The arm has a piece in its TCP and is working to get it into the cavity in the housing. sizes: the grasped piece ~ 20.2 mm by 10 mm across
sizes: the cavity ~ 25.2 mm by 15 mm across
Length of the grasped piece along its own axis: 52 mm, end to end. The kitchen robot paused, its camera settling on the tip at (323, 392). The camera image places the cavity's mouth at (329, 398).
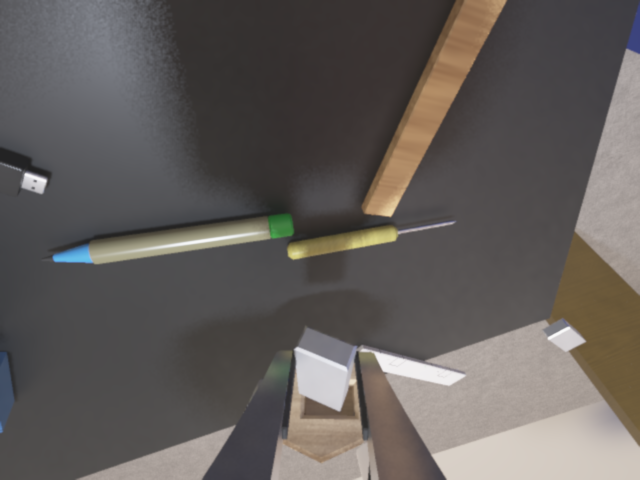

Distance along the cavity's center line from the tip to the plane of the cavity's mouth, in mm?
Hard to tell from nearly end-on: probably 4 to 26 mm. A side view would help.
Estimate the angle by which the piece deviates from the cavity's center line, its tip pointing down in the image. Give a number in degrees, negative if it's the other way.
7
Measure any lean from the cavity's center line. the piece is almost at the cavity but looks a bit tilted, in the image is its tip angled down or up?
its tip is angled down.
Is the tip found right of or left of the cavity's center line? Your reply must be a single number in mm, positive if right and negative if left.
-3.0
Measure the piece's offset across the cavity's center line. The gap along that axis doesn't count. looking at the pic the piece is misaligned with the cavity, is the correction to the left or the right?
to the right
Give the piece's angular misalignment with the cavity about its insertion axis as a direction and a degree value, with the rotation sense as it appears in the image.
clockwise 22 deg
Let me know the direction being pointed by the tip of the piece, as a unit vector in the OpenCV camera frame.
[-0.01, 0.63, 0.78]
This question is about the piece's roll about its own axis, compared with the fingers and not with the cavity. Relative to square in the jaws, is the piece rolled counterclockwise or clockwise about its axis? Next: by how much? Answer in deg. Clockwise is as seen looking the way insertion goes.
22° clockwise
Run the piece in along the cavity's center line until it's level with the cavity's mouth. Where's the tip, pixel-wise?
(323, 398)
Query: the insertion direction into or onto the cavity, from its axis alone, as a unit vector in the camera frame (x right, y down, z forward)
[0.01, 0.54, 0.84]
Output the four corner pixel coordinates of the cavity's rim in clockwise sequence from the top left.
(305, 382), (354, 383), (355, 415), (304, 414)
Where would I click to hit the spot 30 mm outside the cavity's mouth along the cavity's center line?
(330, 386)
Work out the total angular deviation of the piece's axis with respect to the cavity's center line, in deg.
7
